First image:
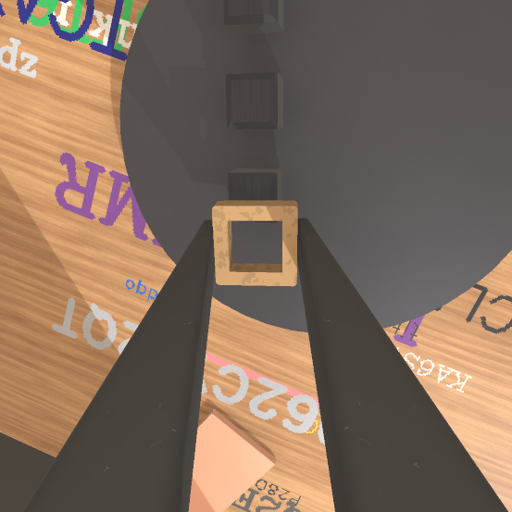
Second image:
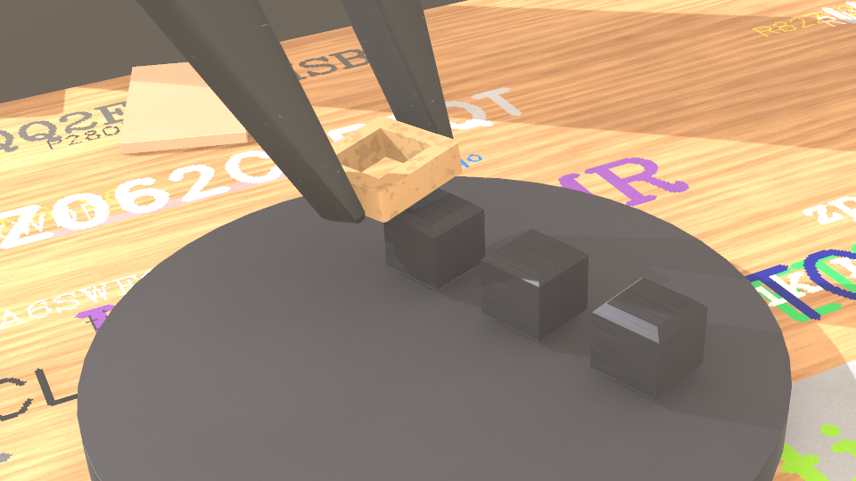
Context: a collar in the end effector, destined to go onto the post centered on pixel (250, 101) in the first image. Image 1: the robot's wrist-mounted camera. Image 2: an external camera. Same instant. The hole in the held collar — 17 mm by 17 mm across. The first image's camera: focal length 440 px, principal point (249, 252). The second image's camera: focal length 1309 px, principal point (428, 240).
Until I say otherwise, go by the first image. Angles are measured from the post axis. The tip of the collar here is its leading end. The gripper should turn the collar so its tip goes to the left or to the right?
So the tip goes to the right.
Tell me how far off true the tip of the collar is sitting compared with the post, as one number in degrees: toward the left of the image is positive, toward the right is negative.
5°
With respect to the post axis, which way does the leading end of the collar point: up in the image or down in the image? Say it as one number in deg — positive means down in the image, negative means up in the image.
-3
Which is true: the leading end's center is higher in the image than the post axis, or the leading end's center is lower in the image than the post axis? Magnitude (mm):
43 mm lower
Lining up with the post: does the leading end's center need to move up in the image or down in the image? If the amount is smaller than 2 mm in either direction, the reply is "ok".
up
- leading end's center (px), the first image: (257, 239)
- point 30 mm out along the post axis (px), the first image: (226, 94)
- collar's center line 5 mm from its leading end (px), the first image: (255, 244)
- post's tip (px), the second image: (534, 249)
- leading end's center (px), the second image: (385, 182)
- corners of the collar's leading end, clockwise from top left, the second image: (306, 192), (386, 143), (464, 171), (384, 224)
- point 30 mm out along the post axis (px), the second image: (534, 124)
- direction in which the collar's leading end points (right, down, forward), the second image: [0.15, 0.83, 0.54]
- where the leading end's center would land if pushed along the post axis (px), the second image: (385, 189)
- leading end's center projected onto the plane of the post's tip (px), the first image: (258, 238)
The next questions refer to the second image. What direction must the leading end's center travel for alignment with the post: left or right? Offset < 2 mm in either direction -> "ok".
right
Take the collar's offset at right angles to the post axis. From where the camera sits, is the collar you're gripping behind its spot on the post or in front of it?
Behind
